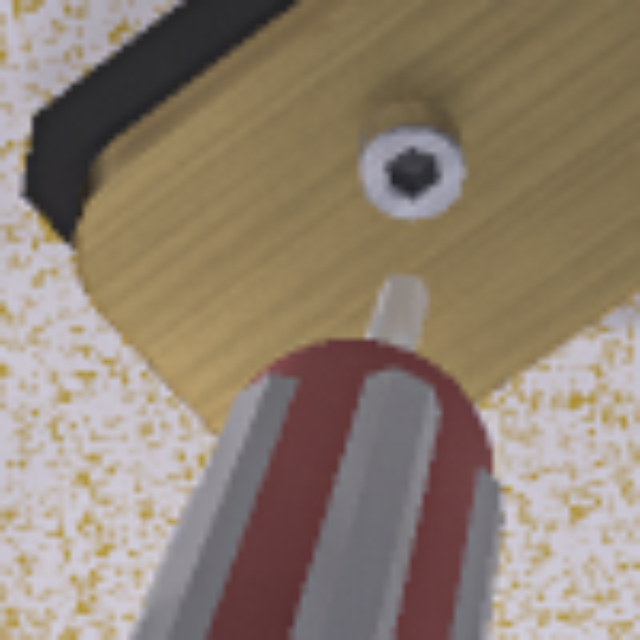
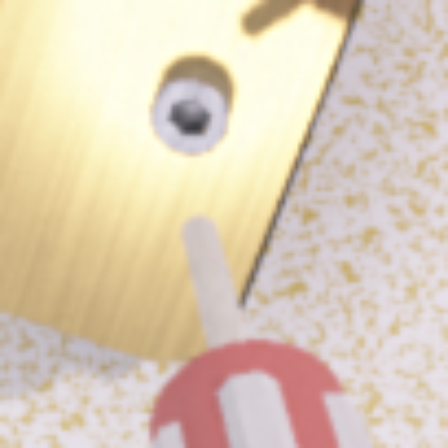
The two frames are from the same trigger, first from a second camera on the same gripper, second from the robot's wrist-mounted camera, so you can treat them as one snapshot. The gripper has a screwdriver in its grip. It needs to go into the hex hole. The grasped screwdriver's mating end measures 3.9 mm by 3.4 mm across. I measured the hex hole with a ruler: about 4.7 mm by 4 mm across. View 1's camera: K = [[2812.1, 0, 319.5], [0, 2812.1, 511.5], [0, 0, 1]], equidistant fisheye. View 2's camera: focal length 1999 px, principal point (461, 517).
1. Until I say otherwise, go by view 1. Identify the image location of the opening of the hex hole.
(413, 174)

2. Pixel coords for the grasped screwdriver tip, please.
(404, 293)

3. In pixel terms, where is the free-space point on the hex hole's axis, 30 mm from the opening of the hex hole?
(434, 334)

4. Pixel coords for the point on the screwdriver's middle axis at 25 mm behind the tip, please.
(375, 400)

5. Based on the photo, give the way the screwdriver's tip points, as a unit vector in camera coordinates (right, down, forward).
[0.11, -0.37, 0.92]

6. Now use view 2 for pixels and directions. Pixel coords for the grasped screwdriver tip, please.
(198, 229)

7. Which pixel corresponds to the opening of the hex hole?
(189, 119)

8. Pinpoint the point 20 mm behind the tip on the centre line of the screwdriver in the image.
(223, 323)

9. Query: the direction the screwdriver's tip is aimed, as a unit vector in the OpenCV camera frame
[-0.22, -0.58, 0.79]

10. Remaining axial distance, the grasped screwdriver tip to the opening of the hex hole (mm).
28.9 mm

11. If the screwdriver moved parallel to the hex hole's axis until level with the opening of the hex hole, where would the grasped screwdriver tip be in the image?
(219, 131)

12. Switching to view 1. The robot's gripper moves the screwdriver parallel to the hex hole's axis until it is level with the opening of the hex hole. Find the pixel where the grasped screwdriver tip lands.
(387, 143)

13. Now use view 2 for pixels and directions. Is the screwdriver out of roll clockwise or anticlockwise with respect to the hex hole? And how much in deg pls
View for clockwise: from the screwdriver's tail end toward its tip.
Unclear from this view: probably between 9.0 degrees anticlockwise and 42.0 degrees anticlockwise. I'd look again from closer, or from another side.

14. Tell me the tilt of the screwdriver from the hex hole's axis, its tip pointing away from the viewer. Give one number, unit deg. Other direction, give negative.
-1.2

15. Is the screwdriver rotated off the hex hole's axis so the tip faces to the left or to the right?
Left

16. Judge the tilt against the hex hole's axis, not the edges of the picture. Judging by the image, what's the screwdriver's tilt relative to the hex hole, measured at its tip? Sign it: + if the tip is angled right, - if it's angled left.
-12.4°
